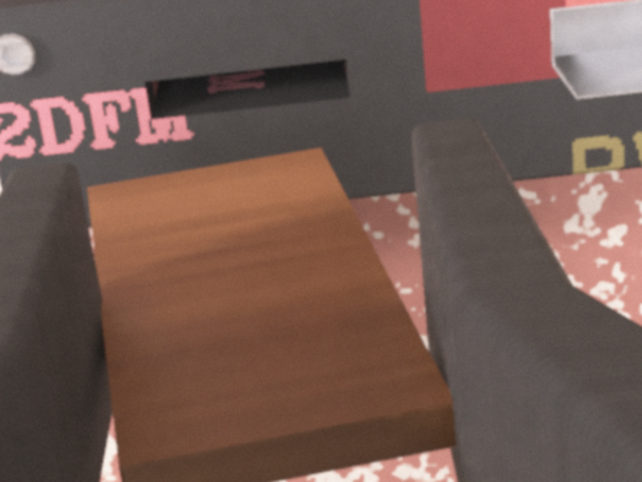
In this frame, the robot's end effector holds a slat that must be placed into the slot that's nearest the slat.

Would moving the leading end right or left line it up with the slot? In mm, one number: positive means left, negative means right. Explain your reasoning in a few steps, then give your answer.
Leading end at (207, 183), slot at (247, 89)
Gap along the axis ≈ 35.5 mm
Pushed straight in, it lands at (217, 72)
Its miss has a component of 31.5 px left
Scale that way ≈ 7.98 px/mm
Offset = 31.5 / 7.98 = 3.9 mm
Final answer: -3.9

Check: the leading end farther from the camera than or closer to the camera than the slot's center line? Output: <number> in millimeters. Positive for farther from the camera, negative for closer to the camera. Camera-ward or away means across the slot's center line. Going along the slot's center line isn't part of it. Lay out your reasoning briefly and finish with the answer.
Leading end at (207, 183), slot at (247, 89)
Gap along the axis ≈ 35.5 mm
Pushed straight in, it lands at (217, 72)
Its miss has a component of 15.2 px closer to the camera
Scale that way ≈ 7.59 px/mm
Offset = 15.2 / 7.59 = 2.0 mm
Final answer: -2.0

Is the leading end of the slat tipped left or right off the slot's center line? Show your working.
Leading end at (207, 183)
50 mm back along its center line: (291, 452)
If it were straight, that would be at (183, 460)
The difference has a component of 107.7 px right
At about 14.15 px/mm, that's 107.7 / 14.15 = 7.6 mm
Its back end leans asin(7.6 / 50) = 9° that way, so its leading end points left
Final answer: left

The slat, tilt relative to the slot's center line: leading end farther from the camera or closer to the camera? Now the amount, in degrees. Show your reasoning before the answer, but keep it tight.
If it were straight, the slat would be seen about 23° from end-on
It's seen about 23° from end-on
Its back end leans 23 - 23 = 0°
Final answer: 0°
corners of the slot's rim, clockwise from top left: (144, 81), (346, 59), (350, 97), (150, 119)
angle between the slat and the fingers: 9°
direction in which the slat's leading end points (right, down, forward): [-0.18, -0.42, 0.89]
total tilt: 9°
